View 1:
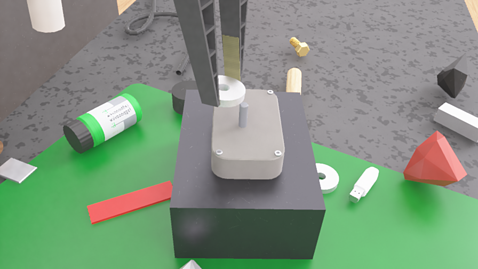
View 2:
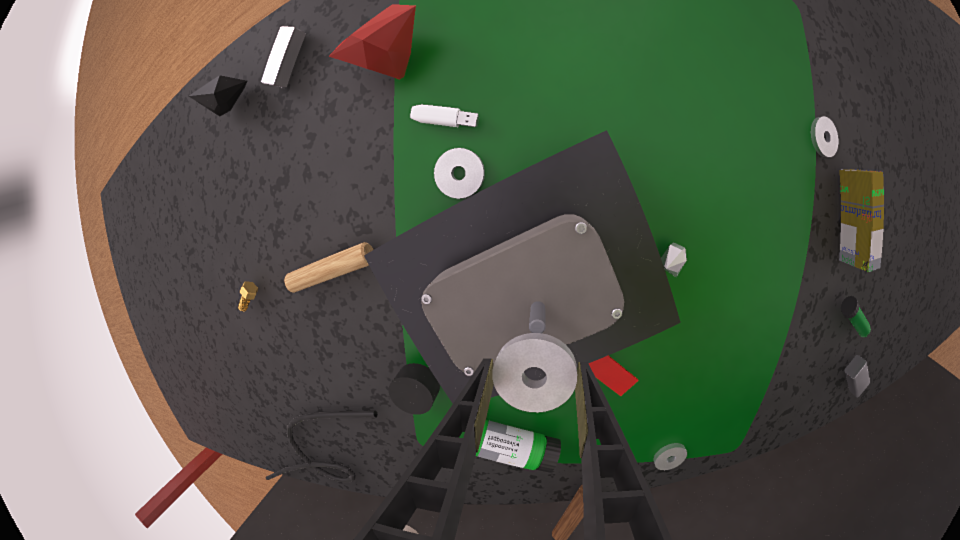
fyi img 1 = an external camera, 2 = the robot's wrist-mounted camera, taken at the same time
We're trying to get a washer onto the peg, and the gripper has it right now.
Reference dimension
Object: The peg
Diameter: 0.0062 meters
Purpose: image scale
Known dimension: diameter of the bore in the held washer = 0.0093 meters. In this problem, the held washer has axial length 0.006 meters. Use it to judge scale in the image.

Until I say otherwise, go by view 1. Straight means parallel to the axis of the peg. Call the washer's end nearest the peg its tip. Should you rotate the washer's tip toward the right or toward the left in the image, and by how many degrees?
Toward the right, 6°

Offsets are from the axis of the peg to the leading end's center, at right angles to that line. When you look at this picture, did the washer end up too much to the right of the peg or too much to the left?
left

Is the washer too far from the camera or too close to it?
Too far from the camera, by 7 mm.

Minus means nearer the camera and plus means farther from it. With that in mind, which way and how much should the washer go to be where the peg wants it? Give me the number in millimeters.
-7 mm
